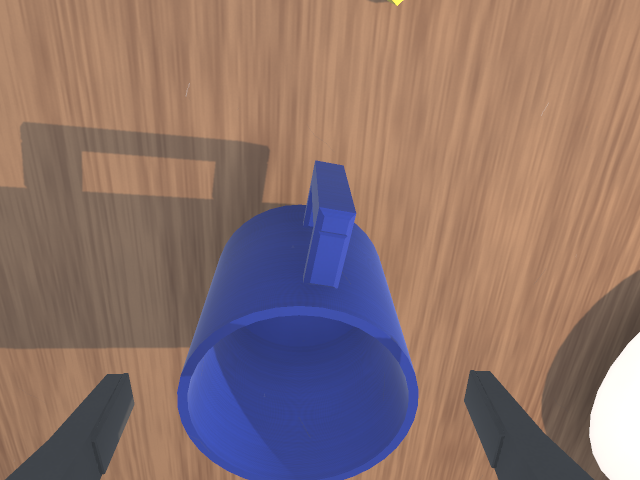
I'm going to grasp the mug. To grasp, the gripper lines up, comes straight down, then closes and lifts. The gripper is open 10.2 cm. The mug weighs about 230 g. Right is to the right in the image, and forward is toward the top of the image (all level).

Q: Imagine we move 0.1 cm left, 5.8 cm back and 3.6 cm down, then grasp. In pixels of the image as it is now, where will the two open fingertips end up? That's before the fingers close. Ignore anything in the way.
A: [180, 433] and [419, 430]

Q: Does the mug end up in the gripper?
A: No

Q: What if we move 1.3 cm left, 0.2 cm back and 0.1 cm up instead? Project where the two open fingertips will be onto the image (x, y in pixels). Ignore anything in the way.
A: [87, 398] and [424, 394]

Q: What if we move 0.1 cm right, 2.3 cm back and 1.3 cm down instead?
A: [159, 412] and [450, 409]
